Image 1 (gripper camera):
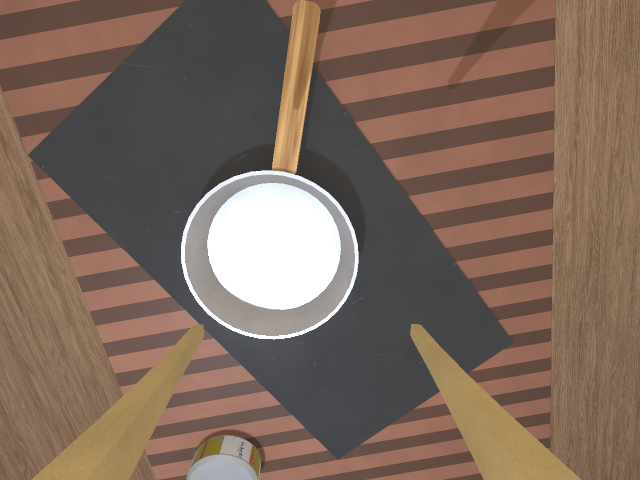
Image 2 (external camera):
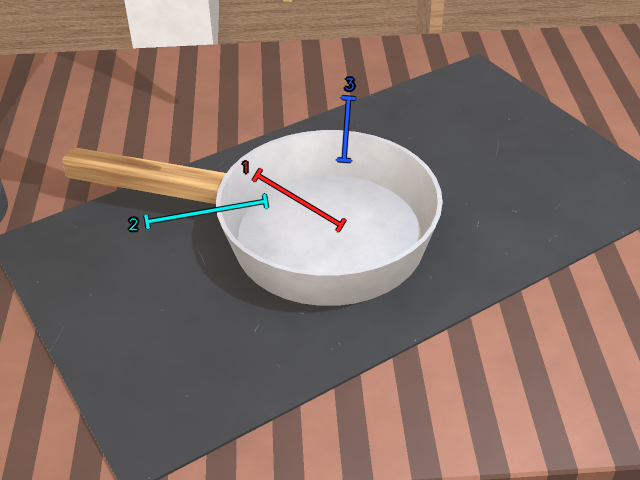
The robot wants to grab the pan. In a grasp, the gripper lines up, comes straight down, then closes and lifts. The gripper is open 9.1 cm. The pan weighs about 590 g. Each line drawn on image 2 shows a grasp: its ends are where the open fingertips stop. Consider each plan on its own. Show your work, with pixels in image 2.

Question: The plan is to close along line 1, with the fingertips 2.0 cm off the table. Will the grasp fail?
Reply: Open fingertips: (257, 175) and (340, 225)
Way in: a finger hits the pan at (251, 155).
Answer: Yes.

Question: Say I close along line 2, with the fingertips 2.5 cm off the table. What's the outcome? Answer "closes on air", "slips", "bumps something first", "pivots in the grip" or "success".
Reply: Open fingertips: (147, 221) and (265, 201)
Way in: clear.
The fingers overlap it by 1.5 cm from their tips.
Width at the pads: 0.9 cm
Once gripped, the pads press on it about 20° from head-on.
Weight: about 590 g
Center of mass: (317, 221), 7.1 cm horizontally from the middle of where it's gripped
That's more twist than the pads can resist.
Answer: pivots in the grip
